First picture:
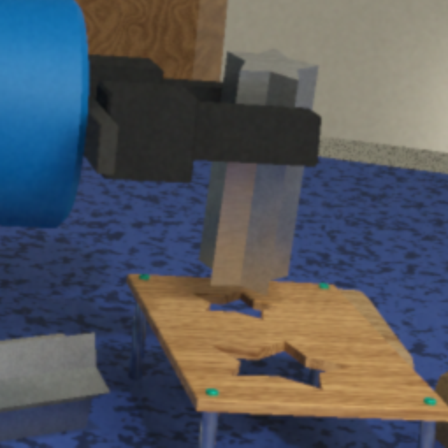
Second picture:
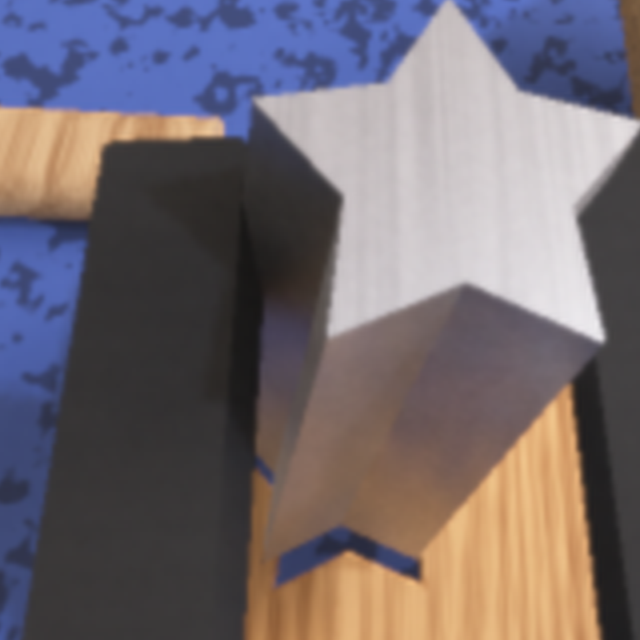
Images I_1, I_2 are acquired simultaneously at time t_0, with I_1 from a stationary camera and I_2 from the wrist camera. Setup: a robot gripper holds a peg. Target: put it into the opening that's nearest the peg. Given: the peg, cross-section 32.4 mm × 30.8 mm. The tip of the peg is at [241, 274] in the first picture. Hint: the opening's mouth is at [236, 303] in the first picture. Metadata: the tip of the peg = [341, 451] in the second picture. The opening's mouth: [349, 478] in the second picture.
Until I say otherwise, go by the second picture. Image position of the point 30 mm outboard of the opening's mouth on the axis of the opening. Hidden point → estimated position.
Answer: [334, 415]

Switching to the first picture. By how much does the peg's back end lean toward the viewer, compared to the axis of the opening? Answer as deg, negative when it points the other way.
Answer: +10.0

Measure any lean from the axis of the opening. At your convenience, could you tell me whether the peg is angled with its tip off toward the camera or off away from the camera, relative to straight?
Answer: Away

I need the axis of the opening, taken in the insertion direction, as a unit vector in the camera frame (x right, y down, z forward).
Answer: [-0.09, 1.00, 0.02]

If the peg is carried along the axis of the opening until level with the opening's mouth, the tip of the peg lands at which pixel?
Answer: [239, 303]

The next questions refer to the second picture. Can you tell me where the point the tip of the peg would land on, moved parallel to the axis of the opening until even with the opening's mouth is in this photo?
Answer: [346, 471]

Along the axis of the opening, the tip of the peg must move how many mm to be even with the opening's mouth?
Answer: 10.5 mm

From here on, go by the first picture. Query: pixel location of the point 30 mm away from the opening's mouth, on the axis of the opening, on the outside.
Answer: [244, 220]

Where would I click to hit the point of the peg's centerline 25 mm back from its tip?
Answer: [251, 209]

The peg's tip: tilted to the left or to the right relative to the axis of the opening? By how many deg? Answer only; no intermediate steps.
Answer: 2.5° left

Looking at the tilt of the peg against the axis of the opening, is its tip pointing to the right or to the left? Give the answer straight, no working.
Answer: Left

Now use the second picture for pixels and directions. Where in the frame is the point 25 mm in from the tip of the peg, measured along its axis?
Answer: [365, 393]

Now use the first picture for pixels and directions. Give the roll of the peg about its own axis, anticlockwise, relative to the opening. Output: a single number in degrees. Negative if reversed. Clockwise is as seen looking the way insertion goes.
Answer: +1.4

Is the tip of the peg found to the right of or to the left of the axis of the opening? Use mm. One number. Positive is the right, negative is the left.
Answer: +0.8

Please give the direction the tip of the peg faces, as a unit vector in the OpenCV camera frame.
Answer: [-0.12, 0.97, 0.19]

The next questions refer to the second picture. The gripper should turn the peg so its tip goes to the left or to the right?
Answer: So the tip goes to the right.

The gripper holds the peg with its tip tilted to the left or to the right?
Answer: The tip is tilted to the left.
